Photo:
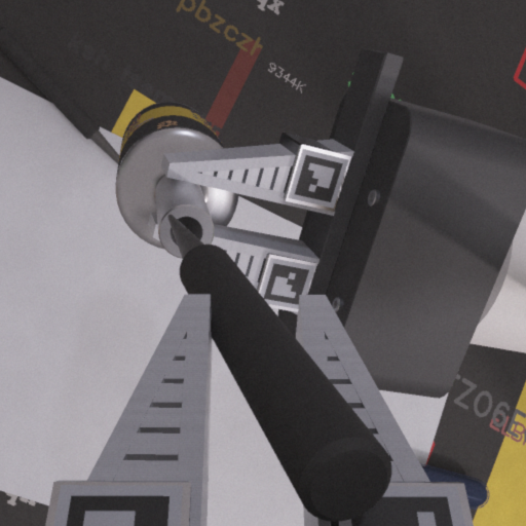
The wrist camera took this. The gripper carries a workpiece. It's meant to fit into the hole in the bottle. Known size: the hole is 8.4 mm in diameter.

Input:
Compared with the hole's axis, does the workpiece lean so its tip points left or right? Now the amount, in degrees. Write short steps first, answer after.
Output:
Tip at x=170, y=217
50 mm back along its center line: x=212, y=280
If it were straight, that would be at x=179, y=282
The difference has a component of 33.0 px right
At about 5.24 px/mm, that's 33.0 / 5.24 = 6.3 mm
Its rear end leans asin(6.3 / 50) = 7° that way, so its tip points left
Answer: Left, 7°
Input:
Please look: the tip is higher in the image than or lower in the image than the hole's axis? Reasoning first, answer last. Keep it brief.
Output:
Tip at x=170, y=217, hole at x=186, y=232
Gap along the axis ≈ 2.1 mm
Pushed straight in, it lands at x=170, y=215
Its miss has a component of 18.0 px up in the image
Scale that way ≈ 3.83 px/mm
Offset = 18.0 / 3.83 = 4.7 mm
Answer: Higher
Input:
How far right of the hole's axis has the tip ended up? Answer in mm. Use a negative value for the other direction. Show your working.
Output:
Tip at x=170, y=217, hole at x=186, y=232
Gap along the axis ≈ 2.1 mm
Pushed straight in, it lands at x=170, y=215
Its miss has a component of 15.7 px left
Scale that way ≈ 3.93 px/mm
Offset = 15.7 / 3.93 = 4.0 mm
Answer: -4.0
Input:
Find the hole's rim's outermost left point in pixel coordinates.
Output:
x=170, y=233
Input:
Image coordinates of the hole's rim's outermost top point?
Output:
x=186, y=216
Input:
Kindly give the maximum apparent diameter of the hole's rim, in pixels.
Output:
33 px
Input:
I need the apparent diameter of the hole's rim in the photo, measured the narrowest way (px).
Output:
32 px
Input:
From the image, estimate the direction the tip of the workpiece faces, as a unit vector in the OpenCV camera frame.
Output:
[-0.25, -0.39, 0.89]
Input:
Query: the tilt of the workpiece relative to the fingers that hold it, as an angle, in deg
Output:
29°
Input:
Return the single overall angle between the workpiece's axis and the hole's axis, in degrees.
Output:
7°
